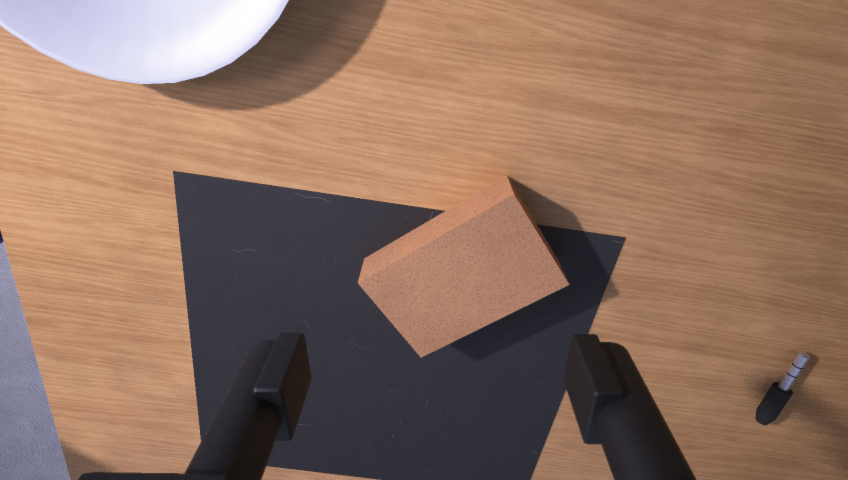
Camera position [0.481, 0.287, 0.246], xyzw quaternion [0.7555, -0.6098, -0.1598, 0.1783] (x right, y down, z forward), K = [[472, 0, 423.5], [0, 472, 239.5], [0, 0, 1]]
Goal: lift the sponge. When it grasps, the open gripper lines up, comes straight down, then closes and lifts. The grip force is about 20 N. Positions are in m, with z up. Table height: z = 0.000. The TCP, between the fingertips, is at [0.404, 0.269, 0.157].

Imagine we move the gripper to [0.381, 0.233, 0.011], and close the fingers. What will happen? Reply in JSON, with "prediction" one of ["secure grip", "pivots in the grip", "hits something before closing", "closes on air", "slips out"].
{"prediction": "hits something before closing"}
